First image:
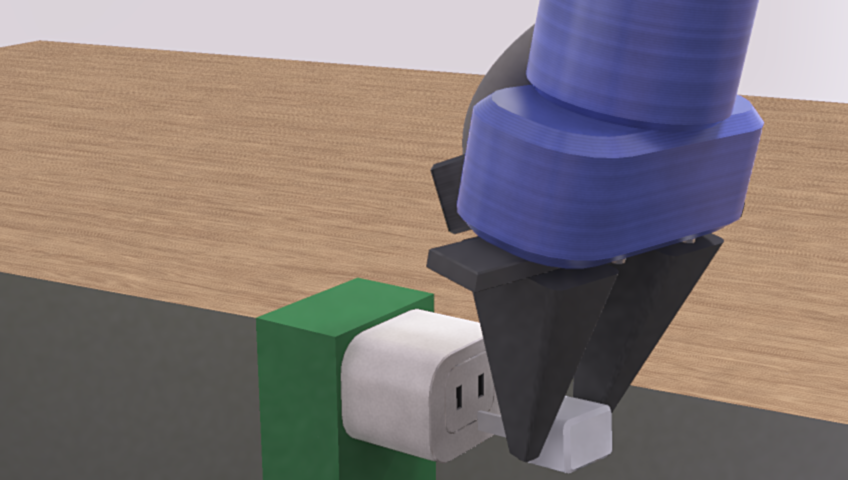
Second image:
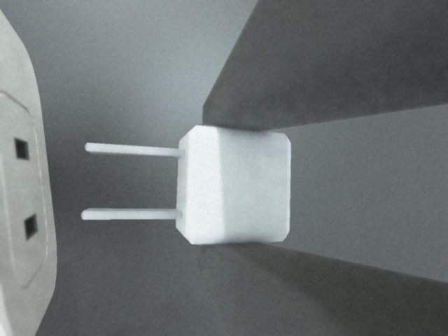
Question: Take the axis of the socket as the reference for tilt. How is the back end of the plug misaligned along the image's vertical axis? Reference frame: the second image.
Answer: Tilted down

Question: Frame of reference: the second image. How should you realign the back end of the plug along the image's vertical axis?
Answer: Tilt it up

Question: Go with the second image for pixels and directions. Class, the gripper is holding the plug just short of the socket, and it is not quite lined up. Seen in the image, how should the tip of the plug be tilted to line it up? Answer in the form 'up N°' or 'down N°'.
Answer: down 8°

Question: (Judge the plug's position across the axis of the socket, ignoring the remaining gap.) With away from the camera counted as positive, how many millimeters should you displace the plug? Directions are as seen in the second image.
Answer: -6.3 mm

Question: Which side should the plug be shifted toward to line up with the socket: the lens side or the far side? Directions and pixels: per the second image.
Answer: the lens side

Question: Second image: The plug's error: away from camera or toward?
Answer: Away from the camera.

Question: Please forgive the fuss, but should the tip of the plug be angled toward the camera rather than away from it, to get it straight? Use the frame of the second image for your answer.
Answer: Yes
